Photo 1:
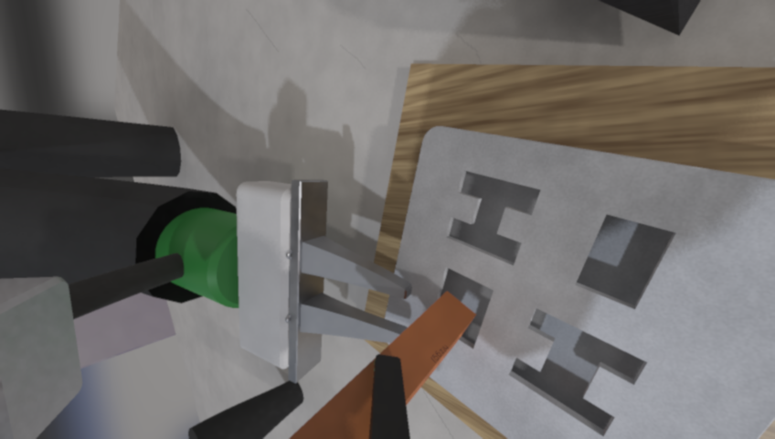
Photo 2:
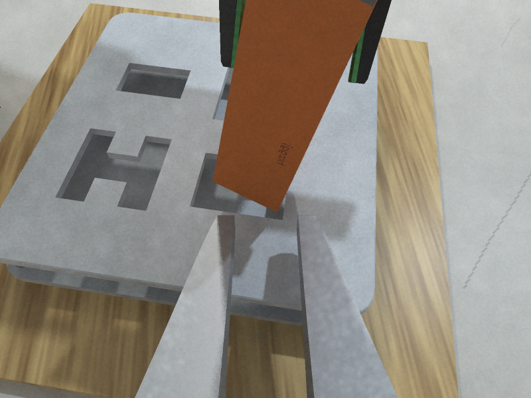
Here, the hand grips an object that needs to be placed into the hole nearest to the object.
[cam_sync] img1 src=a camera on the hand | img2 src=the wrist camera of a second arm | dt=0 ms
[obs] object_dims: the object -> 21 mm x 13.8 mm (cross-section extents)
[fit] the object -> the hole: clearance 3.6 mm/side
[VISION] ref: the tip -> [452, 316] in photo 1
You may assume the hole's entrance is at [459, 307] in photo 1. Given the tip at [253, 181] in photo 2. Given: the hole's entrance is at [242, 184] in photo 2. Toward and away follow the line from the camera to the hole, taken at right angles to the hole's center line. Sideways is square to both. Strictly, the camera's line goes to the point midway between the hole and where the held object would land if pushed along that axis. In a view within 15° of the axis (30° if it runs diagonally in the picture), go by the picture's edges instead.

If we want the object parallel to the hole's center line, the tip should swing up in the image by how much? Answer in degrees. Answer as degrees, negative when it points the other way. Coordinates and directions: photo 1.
-5

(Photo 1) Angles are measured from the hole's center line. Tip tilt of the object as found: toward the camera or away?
As found, the tip is tilted 9° toward the camera.

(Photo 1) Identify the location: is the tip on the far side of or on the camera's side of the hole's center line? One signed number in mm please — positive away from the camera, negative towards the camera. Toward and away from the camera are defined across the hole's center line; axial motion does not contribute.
3.6

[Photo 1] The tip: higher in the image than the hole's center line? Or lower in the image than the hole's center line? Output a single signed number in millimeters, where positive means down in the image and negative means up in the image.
1.1

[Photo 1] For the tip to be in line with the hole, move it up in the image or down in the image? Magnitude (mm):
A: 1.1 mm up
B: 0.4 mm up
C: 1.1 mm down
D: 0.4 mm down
A

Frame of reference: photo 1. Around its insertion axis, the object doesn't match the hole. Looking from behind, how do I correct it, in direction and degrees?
Counter-clockwise by 14°

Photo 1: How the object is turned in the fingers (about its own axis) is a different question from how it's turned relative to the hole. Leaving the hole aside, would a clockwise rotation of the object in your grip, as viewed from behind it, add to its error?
Yes

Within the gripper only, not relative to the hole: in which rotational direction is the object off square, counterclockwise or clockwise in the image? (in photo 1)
Clockwise
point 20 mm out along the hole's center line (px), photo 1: [435, 327]
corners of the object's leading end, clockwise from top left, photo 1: [449, 292], [474, 312], [455, 340], [433, 320]
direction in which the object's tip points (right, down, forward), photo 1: [0.65, -0.29, 0.70]
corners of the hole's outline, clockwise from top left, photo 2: [205, 152], [291, 164], [282, 220], [189, 206]
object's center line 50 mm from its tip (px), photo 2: [297, 48]
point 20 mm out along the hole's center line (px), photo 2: [240, 142]
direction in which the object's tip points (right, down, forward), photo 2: [-0.21, 0.51, 0.83]
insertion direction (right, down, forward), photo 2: [-0.02, 0.54, 0.84]
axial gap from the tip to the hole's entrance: 3.3 mm
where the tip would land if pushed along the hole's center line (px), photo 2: [253, 187]
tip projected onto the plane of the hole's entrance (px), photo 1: [455, 313]
